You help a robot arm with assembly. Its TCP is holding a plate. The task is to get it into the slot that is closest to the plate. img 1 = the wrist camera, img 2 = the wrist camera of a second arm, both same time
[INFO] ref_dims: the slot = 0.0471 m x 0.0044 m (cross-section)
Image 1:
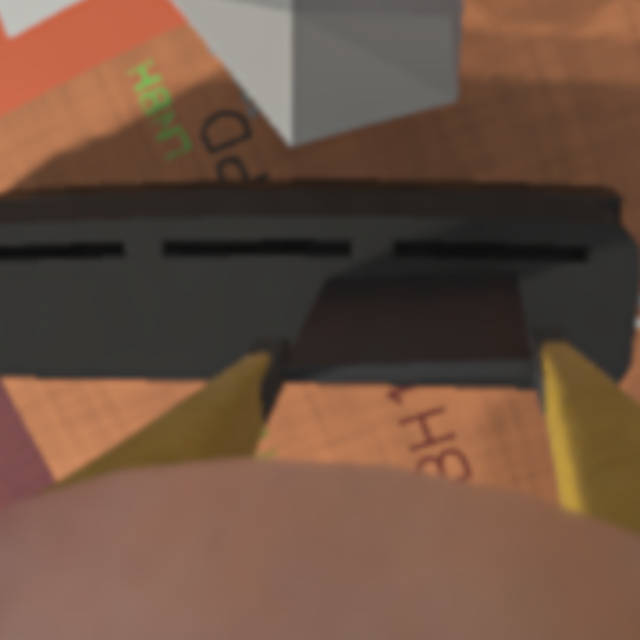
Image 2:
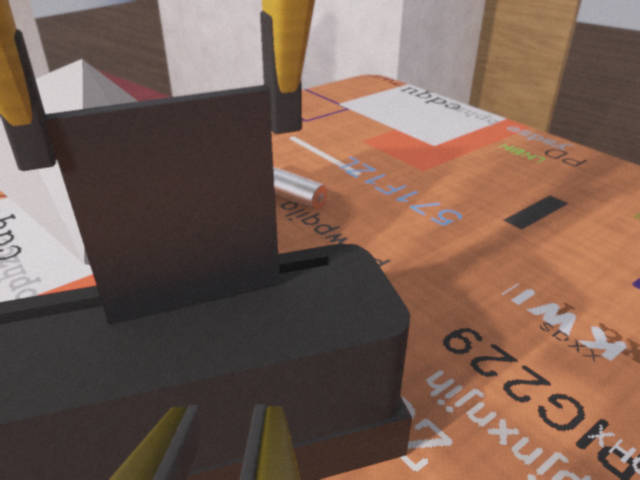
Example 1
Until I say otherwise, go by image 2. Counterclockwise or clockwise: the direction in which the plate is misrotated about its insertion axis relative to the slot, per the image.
counterclockwise
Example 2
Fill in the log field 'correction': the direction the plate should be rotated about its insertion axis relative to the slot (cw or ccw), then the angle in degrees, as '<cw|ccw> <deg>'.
cw 4
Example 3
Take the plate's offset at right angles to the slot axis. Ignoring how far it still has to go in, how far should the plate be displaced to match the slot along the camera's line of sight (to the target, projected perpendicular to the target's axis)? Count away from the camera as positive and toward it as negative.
+8.9 mm
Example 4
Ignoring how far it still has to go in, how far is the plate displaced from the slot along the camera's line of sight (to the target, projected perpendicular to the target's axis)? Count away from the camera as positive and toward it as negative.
-8.9 mm
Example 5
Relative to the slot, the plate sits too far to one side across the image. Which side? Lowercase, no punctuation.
left
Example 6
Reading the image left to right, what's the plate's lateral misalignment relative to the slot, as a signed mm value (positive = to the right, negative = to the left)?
-15.9 mm
